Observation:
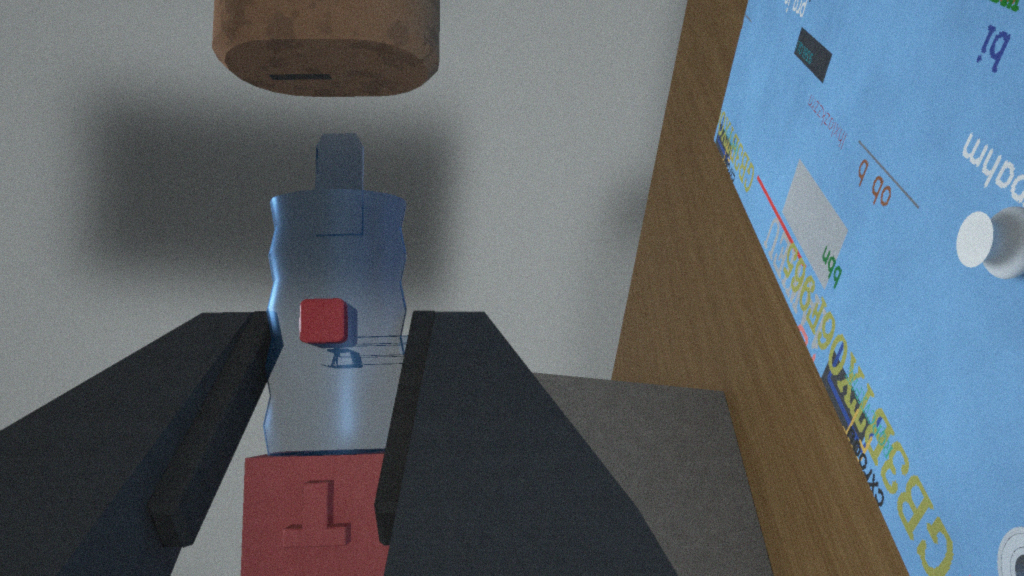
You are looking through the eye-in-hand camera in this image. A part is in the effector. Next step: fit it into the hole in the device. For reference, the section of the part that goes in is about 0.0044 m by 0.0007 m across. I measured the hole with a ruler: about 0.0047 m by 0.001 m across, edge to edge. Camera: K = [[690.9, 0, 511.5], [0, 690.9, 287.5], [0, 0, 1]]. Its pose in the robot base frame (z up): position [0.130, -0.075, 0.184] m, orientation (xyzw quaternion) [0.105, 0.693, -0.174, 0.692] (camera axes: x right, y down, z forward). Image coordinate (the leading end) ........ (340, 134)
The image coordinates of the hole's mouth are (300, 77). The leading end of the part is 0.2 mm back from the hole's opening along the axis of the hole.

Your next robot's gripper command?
Tilt the part's back end 3° further from the camera, pivoting on its leading end. Shift the part 3.4 mm to the left and 11.8 mm nearer to the camera. Then slide it straight in.

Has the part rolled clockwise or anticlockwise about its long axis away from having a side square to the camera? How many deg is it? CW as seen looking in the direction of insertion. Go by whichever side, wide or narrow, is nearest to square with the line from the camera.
anticlockwise, 14°

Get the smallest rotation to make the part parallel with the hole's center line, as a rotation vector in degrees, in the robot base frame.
[1, -1, -3]

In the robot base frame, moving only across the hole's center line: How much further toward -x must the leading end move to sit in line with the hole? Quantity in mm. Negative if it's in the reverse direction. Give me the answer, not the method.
11.8

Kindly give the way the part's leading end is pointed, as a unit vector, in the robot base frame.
[-0.22, -0.97, 0.13]

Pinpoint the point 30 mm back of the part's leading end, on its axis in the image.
(335, 459)

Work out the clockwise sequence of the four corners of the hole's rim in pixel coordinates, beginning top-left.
(268, 74), (329, 74), (332, 79), (272, 79)

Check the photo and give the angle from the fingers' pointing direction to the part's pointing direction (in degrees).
49°

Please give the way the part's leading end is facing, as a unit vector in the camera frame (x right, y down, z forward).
[-0.03, -0.98, 0.17]

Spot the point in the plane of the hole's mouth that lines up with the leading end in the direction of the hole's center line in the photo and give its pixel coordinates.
(340, 132)
